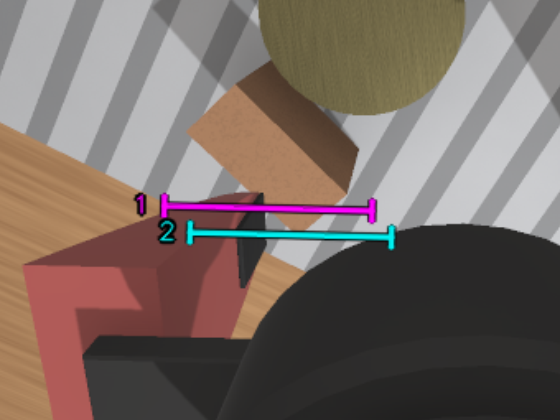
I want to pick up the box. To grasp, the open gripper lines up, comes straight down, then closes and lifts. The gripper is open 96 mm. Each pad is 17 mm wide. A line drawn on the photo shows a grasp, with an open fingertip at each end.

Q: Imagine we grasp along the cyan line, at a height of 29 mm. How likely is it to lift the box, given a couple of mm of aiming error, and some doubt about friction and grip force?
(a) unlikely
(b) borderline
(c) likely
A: a
